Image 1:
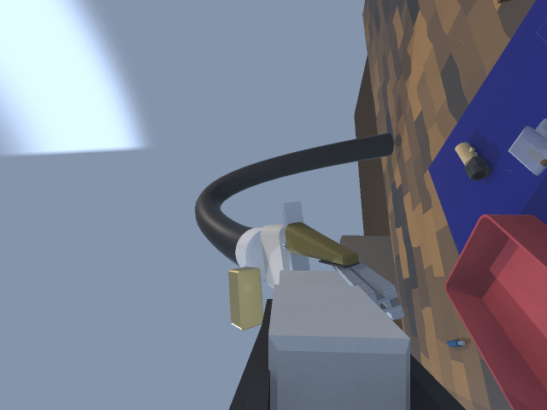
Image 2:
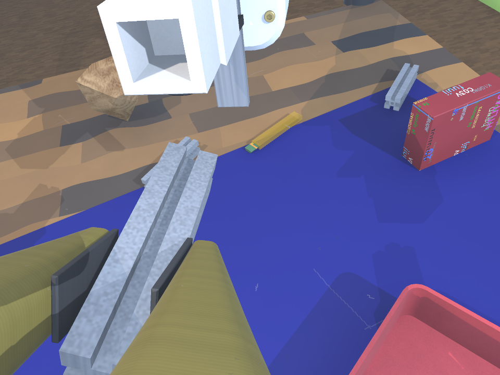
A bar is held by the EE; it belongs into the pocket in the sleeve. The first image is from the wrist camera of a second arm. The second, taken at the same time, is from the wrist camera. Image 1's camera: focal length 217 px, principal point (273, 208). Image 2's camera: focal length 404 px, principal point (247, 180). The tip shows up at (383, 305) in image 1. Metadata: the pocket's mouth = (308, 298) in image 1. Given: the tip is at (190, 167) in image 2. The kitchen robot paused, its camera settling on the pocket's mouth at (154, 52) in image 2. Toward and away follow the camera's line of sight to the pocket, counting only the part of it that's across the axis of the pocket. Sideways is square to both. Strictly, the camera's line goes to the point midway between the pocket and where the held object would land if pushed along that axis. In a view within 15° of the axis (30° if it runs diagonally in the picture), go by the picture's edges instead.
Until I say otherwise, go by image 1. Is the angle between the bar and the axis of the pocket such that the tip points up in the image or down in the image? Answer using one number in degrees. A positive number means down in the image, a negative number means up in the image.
0.6

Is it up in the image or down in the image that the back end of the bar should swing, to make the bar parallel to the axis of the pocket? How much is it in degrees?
0.6° down

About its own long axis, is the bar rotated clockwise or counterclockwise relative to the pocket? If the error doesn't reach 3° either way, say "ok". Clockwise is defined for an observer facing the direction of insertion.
Clockwise

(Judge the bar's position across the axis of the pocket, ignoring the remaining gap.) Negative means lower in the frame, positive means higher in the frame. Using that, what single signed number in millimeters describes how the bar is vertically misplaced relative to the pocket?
-4.6 mm

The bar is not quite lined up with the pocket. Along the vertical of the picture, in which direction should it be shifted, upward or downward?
Upward

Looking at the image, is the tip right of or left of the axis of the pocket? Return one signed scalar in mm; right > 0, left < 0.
34.7

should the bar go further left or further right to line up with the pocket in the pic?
further left

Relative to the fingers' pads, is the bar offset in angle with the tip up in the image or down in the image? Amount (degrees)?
1.0° down

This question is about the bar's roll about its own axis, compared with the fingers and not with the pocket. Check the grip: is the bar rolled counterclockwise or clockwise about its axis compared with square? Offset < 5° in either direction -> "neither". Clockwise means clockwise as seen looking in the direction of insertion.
Clockwise

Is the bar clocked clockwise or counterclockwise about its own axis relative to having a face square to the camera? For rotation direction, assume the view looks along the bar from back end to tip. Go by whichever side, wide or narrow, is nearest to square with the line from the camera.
Counterclockwise
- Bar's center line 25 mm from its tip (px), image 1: (363, 286)
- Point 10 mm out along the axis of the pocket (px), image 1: (305, 290)
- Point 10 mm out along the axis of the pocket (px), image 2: (142, 68)
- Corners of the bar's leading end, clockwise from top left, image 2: (169, 141), (217, 154), (210, 191), (164, 179)
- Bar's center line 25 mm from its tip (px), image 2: (166, 224)
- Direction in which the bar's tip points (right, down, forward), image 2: [0.14, -0.62, 0.77]
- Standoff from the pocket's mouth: 5.0 mm
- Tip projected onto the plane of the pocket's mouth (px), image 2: (194, 158)
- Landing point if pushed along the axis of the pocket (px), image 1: (388, 311)

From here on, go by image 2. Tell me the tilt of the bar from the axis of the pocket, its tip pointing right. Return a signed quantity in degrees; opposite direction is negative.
0.7
